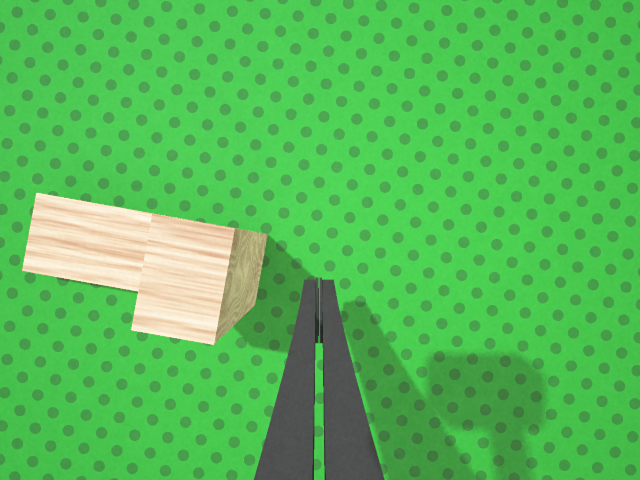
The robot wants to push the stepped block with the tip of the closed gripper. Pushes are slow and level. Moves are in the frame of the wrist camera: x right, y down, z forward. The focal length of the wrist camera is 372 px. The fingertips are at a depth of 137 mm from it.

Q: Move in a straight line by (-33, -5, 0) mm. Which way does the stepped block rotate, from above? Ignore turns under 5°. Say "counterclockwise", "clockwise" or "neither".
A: neither
